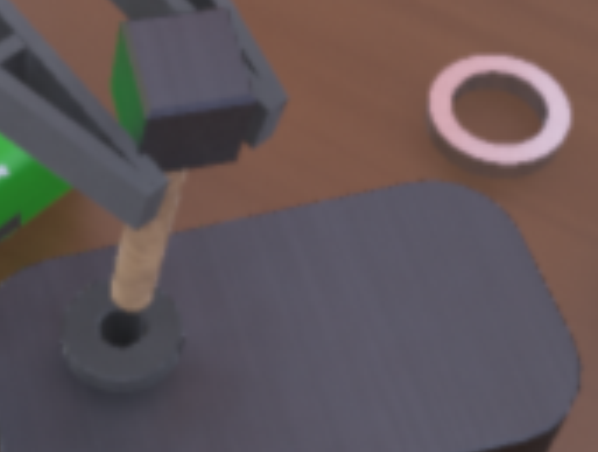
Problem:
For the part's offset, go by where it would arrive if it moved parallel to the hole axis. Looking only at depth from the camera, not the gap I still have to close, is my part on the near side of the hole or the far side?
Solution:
It's on the far side.

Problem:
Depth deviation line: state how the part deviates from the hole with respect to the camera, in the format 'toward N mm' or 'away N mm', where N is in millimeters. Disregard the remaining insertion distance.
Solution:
away 1.1 mm

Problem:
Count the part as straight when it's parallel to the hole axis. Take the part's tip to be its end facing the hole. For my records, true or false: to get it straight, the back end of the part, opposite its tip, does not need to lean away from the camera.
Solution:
False

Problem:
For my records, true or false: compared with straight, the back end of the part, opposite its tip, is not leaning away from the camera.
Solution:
True

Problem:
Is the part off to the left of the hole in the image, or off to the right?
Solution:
It's off to the right.

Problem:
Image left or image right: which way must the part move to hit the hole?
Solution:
Image left

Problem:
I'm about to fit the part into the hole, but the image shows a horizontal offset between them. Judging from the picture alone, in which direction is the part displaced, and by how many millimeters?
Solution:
Right, 1.2 mm.

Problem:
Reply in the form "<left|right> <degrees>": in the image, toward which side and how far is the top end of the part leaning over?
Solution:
right 6

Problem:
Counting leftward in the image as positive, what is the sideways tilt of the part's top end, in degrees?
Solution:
-6°
